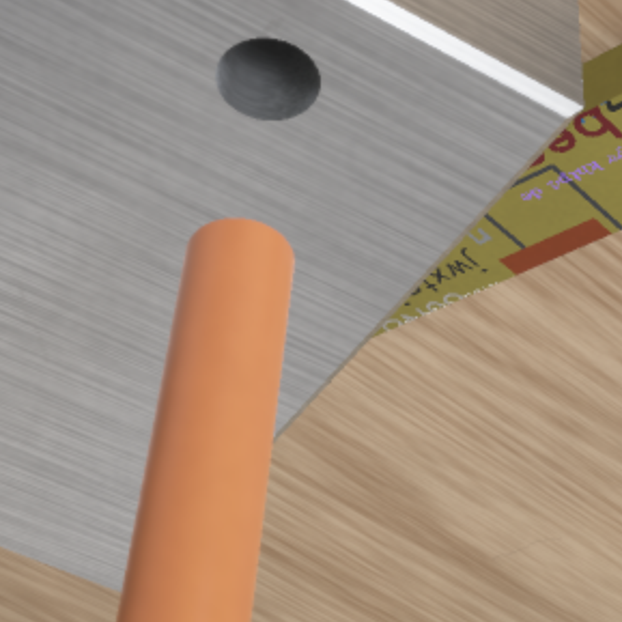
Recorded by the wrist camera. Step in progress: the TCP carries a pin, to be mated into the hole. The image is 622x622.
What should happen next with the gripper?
It's lined up and straight, so guide it straight in.
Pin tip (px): (240, 258)
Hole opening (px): (268, 80)
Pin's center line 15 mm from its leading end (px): (209, 456)
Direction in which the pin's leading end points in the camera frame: [0.03, -0.68, 0.74]
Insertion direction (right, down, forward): [0.03, -0.68, 0.74]
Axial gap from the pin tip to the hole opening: 16.9 mm
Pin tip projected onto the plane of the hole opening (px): (267, 79)
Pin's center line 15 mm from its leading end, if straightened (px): (209, 456)
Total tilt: 0.0 degrees
